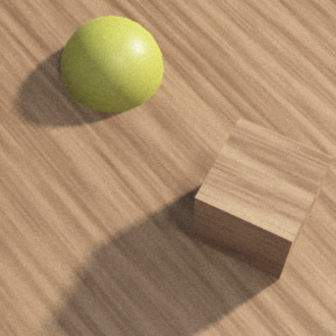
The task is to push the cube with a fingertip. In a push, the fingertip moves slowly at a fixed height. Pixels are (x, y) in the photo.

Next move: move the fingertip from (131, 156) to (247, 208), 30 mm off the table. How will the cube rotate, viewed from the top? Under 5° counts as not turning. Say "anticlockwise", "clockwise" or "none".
anticlockwise
